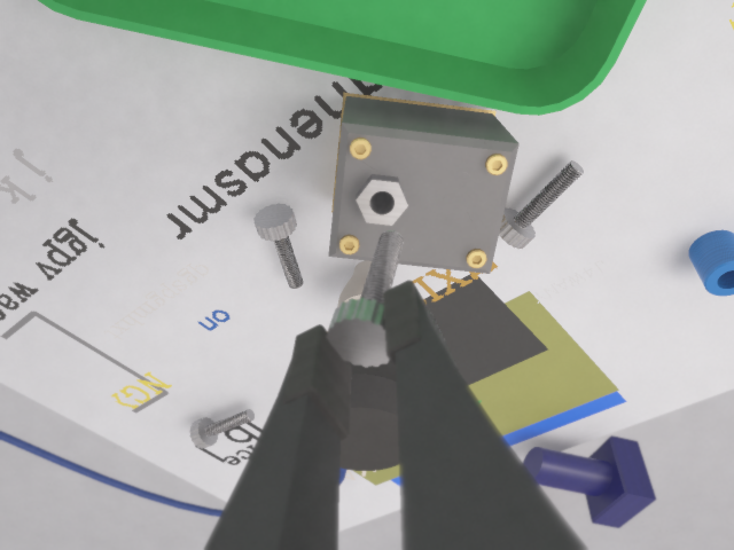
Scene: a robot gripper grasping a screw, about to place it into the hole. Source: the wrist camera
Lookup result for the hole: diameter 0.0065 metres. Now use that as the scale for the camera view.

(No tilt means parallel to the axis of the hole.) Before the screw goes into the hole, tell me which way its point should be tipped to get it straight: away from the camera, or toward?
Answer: Away

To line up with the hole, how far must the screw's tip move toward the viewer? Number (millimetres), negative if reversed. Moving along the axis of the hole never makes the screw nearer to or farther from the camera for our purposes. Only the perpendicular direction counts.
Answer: 2.9

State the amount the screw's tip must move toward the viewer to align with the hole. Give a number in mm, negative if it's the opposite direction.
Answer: 2.9
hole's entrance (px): (382, 203)
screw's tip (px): (391, 239)
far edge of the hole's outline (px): (383, 214)
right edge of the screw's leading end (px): (403, 240)
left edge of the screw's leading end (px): (379, 238)
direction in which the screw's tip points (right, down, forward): [0.21, -0.66, 0.72]
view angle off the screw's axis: 40.1°
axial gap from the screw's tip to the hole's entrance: 18.3 mm
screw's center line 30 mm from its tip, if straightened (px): (397, 298)
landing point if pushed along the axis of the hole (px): (389, 213)
